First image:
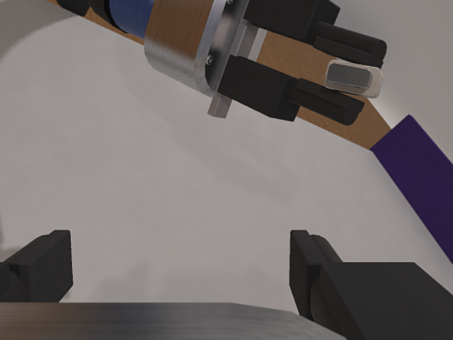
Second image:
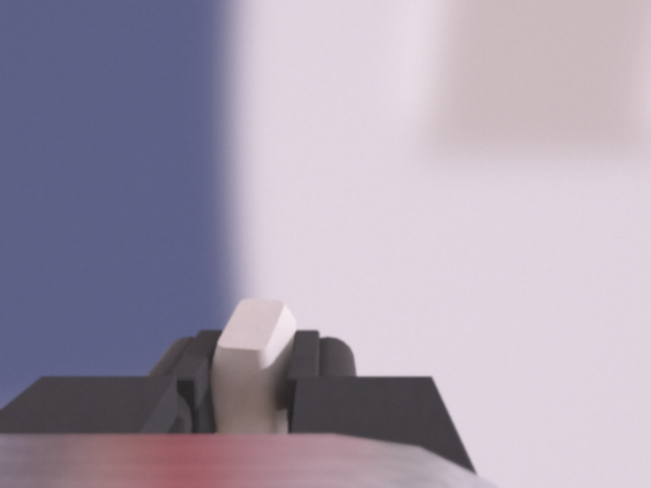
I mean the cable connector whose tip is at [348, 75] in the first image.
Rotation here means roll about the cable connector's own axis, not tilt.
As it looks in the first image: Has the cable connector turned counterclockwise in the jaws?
Yes
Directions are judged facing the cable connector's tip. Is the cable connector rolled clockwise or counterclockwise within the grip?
Counterclockwise
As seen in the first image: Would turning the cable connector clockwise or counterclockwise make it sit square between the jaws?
Clockwise
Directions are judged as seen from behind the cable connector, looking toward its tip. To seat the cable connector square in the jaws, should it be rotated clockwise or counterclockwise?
Counterclockwise
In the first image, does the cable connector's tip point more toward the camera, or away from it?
Toward
